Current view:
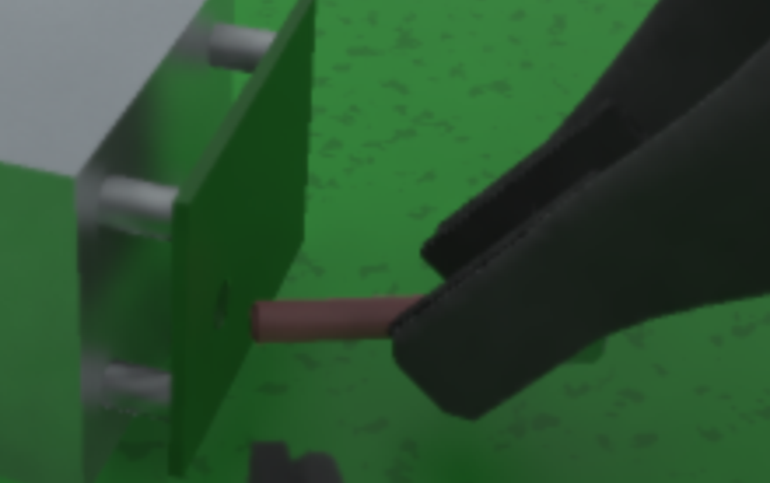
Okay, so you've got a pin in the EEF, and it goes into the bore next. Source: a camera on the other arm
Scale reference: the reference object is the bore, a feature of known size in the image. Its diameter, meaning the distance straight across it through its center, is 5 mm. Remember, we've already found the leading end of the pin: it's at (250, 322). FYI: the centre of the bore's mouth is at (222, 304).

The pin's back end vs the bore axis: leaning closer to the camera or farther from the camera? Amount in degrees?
farther, 15.9°
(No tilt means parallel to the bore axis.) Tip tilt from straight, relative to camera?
15.9° toward the camera.
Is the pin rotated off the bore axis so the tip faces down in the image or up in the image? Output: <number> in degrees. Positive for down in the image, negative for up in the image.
13.7
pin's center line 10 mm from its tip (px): (349, 319)
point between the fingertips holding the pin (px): (443, 327)
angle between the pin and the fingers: 50.8°
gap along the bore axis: 2.8 mm
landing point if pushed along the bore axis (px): (223, 316)
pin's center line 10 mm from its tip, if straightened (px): (346, 342)
